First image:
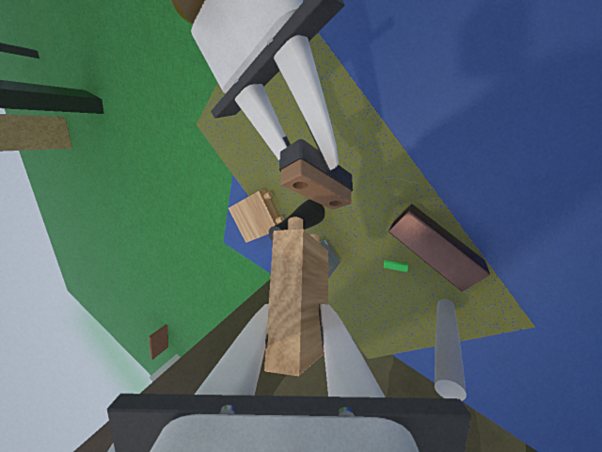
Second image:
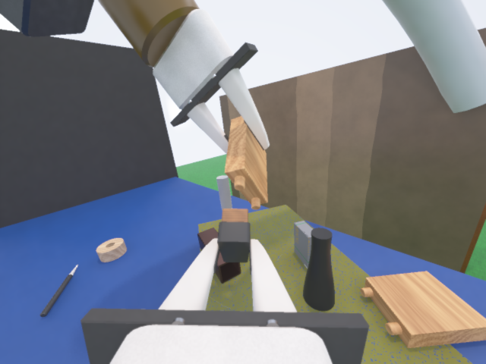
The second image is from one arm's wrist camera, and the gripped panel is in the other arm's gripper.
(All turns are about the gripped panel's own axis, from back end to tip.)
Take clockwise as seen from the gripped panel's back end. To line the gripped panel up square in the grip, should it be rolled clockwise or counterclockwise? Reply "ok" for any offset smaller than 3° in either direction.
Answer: clockwise
